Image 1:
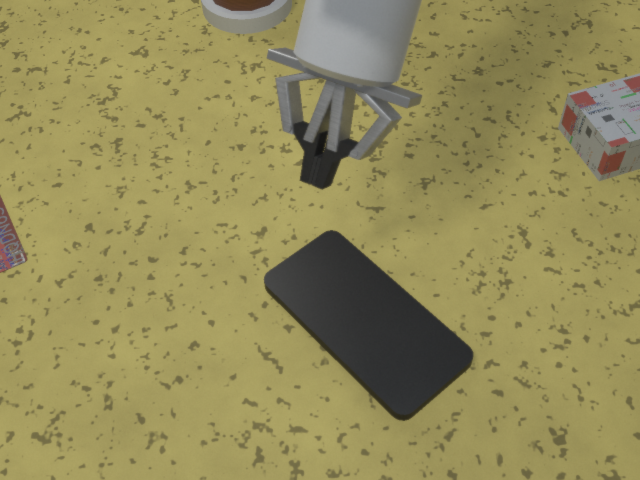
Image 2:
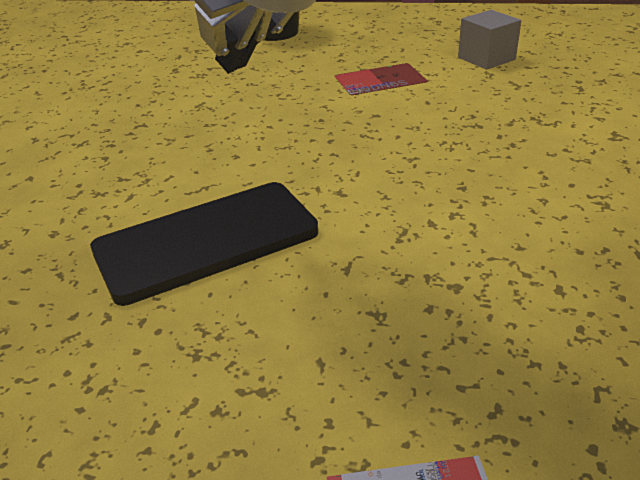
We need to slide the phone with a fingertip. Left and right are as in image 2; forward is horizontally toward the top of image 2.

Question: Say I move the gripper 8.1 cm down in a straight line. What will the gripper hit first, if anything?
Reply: Nothing
